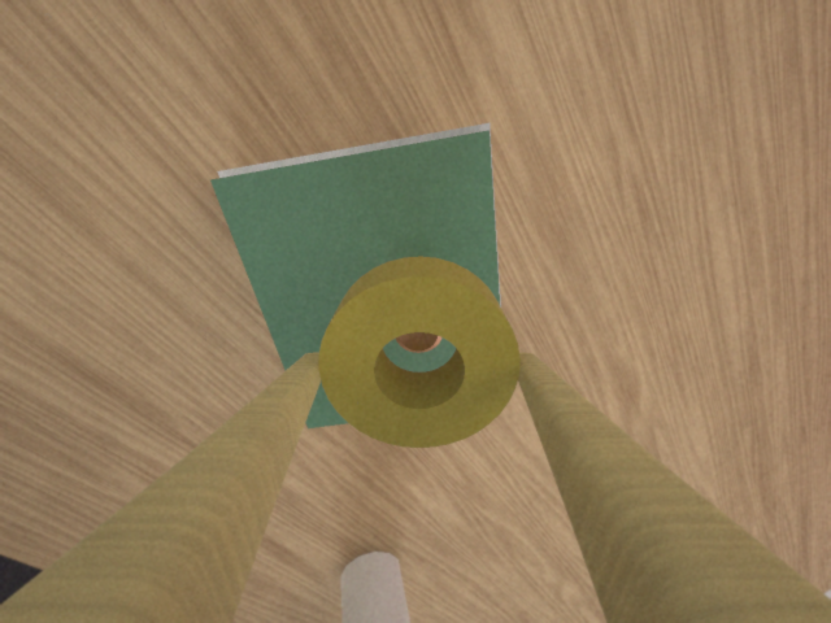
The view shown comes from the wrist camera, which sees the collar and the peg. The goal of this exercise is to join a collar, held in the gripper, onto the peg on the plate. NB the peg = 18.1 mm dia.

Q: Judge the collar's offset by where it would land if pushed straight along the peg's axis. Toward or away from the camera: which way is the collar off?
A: Toward the camera
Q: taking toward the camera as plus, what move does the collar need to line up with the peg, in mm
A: -1.6 mm
